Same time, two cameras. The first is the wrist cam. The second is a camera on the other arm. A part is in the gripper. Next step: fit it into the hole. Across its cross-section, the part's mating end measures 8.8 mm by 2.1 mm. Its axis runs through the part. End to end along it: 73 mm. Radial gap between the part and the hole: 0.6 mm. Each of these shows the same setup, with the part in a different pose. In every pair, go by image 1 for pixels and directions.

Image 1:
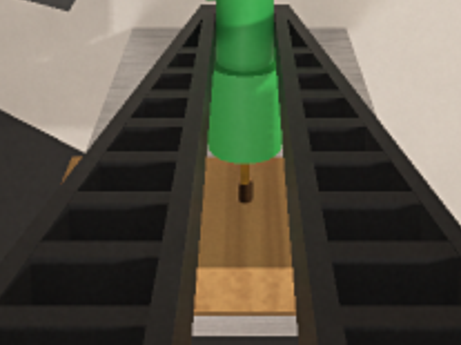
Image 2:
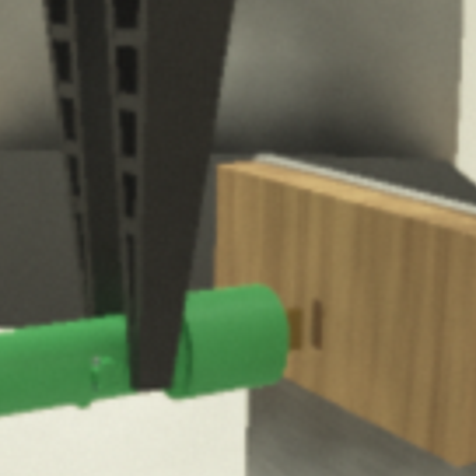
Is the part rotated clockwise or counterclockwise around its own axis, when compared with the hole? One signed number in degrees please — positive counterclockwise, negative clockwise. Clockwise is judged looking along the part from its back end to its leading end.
0

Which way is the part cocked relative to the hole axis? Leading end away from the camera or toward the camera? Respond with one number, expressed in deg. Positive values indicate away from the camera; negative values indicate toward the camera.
0

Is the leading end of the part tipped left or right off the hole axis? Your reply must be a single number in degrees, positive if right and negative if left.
0

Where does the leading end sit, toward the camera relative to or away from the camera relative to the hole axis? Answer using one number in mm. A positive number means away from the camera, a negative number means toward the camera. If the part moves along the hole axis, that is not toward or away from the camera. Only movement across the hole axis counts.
0

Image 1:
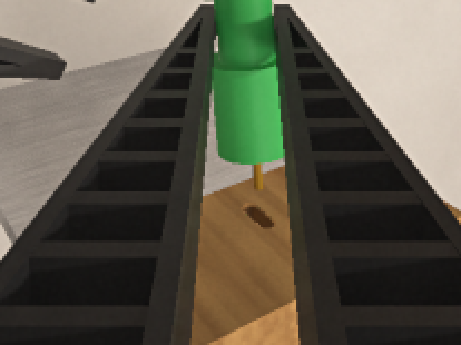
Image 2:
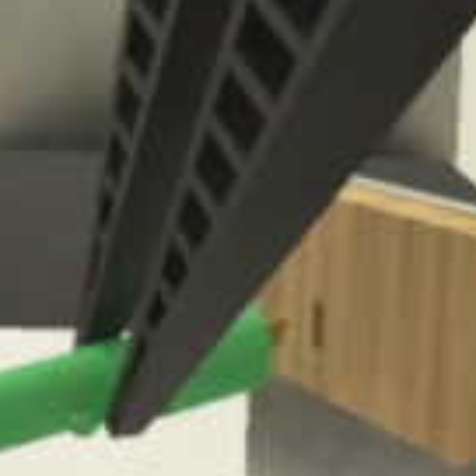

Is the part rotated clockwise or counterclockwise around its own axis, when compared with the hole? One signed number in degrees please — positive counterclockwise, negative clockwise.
-31

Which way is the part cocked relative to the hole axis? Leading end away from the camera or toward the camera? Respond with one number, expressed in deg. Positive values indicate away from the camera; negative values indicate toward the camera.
-5

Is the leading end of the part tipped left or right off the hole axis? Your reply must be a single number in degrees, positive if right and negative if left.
4

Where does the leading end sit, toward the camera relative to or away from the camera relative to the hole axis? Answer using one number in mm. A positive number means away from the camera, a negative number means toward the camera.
0

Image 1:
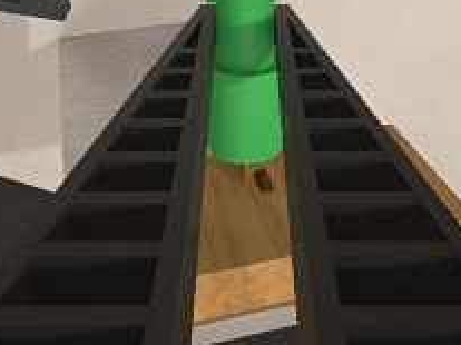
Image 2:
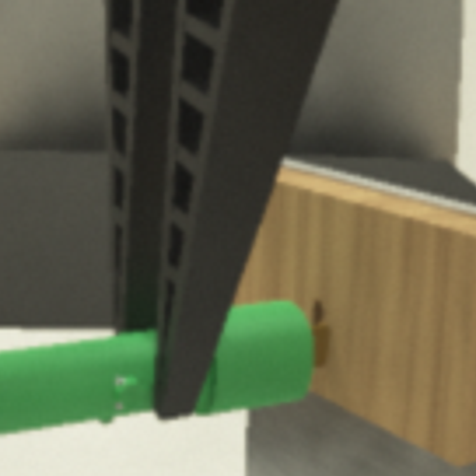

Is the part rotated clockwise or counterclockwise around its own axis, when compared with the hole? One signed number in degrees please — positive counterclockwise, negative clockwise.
-5

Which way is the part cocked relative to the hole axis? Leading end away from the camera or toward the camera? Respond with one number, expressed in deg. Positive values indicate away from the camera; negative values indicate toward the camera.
-1

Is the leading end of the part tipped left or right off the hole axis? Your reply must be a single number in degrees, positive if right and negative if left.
-2

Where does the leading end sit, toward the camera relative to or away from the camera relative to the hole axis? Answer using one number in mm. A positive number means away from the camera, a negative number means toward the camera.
2
